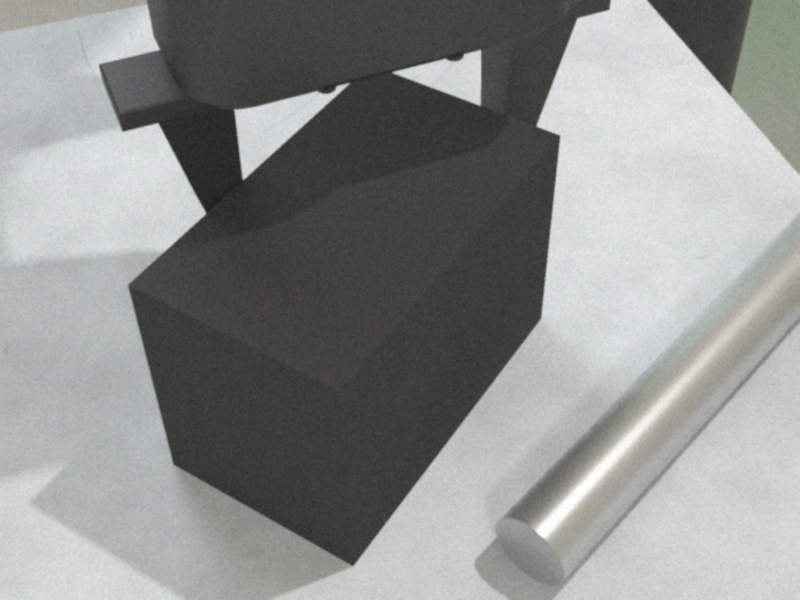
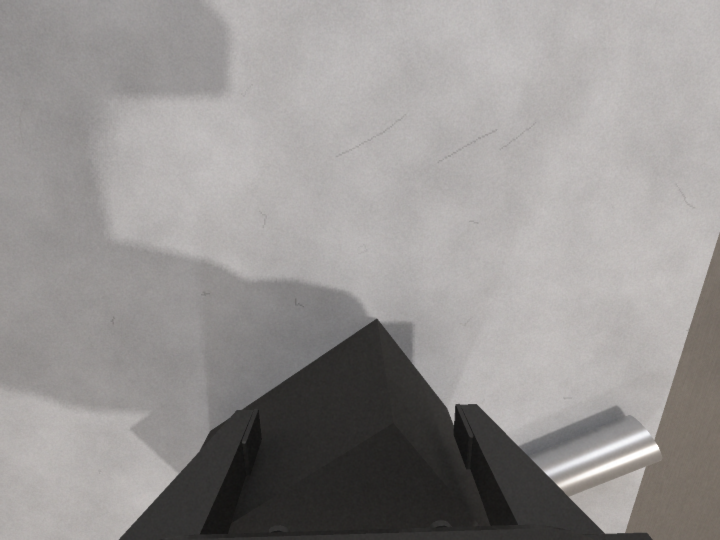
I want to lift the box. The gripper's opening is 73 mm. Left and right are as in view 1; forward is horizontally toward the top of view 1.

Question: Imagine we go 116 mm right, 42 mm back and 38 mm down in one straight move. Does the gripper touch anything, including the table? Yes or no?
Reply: Yes
